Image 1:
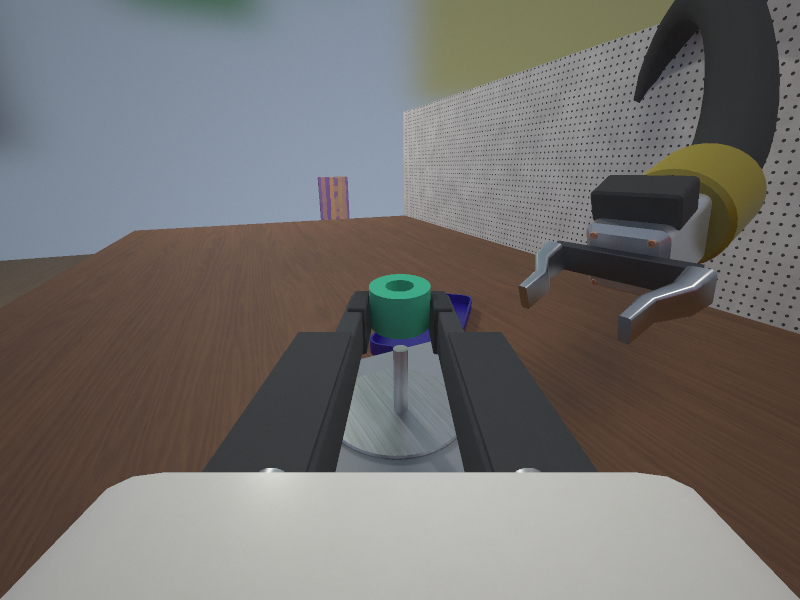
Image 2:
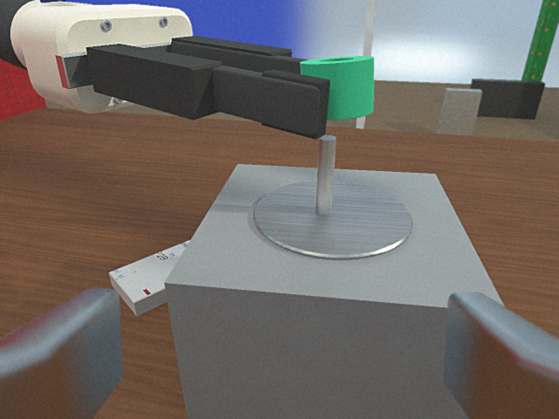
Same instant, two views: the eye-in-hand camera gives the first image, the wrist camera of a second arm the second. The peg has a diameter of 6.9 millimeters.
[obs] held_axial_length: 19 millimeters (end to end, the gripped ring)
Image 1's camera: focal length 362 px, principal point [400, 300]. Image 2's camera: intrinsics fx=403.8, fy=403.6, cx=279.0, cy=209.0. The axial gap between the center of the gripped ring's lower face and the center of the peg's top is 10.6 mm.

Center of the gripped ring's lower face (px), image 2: [337, 112]
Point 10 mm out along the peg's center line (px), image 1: [400, 328]
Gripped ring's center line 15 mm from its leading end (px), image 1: [399, 294]
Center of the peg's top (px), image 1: [400, 348]
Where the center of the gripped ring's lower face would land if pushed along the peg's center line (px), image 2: [335, 139]
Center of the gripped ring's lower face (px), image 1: [400, 323]
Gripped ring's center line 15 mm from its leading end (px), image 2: [336, 71]
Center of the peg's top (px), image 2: [327, 137]
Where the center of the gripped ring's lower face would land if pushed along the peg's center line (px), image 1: [400, 344]
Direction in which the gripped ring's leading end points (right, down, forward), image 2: [0.08, 0.91, 0.41]

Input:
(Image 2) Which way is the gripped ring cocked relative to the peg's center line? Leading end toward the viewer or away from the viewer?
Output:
Toward

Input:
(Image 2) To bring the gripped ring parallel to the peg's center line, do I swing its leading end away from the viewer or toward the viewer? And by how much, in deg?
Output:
Away, 3.2°

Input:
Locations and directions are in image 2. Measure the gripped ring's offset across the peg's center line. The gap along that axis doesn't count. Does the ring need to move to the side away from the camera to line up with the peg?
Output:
Yes

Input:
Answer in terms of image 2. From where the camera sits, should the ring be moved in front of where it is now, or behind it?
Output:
behind
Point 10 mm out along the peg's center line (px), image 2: [328, 112]

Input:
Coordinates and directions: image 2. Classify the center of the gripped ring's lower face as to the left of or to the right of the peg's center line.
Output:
Right

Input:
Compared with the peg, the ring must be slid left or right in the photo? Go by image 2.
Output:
Left

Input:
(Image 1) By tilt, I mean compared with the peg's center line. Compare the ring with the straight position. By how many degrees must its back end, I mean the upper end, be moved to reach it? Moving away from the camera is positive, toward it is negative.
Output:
+5.8°

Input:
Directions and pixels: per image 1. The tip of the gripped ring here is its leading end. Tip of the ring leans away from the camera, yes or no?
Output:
Yes
